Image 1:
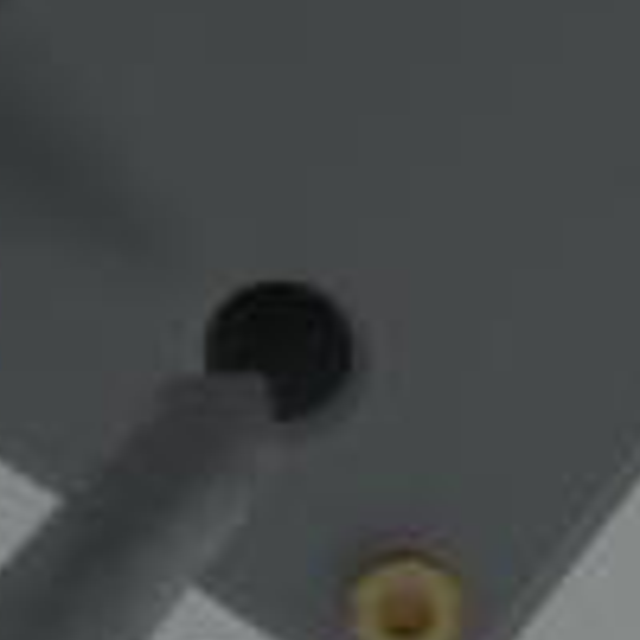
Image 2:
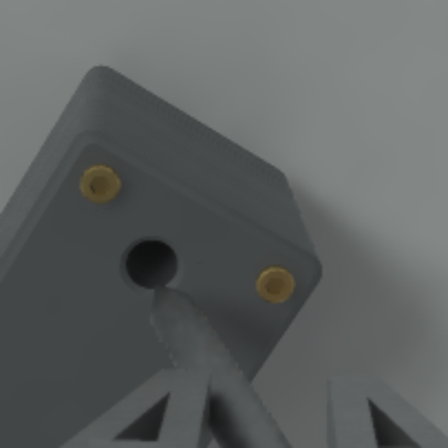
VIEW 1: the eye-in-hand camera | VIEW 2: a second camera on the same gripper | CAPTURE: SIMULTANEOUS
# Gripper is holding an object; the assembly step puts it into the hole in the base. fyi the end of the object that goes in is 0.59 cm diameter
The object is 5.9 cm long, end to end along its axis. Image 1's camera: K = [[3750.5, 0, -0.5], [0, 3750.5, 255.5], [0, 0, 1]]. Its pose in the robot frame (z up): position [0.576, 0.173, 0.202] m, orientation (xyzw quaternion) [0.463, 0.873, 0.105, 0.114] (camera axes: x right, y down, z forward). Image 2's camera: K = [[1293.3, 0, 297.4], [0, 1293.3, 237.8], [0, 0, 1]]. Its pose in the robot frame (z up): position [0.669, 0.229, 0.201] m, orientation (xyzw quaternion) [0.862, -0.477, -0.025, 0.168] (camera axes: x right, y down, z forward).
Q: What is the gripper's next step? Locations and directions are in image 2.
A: Swing the object's tail end 11° left, pivoting on its tip. Shift the object 0.7 mm left and 0.8 mm toward the camera. Then guide it straight in.

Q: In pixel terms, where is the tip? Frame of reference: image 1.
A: [257, 381]

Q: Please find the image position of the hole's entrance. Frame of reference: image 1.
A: [276, 357]

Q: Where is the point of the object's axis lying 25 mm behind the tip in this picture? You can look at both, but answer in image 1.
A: [99, 576]

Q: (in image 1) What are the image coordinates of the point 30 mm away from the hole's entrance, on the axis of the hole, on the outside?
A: [251, 614]

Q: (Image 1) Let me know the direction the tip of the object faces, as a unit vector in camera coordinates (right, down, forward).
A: [0.30, -0.26, 0.92]

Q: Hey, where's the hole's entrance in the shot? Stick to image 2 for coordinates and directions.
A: [152, 266]

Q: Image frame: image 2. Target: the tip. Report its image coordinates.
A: [158, 287]

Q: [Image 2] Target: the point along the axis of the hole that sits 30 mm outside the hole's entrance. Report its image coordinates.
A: [155, 360]

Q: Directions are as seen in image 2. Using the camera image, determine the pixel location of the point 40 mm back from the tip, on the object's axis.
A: [247, 434]

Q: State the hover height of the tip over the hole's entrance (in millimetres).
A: 5.7 mm

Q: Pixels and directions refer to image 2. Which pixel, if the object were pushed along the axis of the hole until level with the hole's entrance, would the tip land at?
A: [157, 272]

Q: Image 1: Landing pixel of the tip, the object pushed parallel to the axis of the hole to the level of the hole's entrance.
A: [262, 340]

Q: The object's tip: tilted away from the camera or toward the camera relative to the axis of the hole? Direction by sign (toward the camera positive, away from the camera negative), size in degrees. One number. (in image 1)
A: 0
